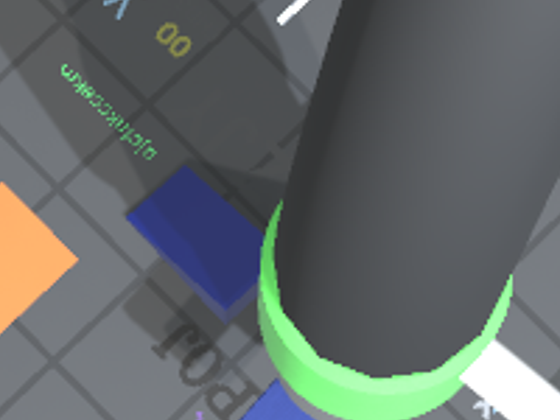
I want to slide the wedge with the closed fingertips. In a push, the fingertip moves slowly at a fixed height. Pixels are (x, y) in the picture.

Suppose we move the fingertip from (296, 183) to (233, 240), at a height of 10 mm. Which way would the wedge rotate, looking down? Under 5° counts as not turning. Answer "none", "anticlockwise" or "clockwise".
none
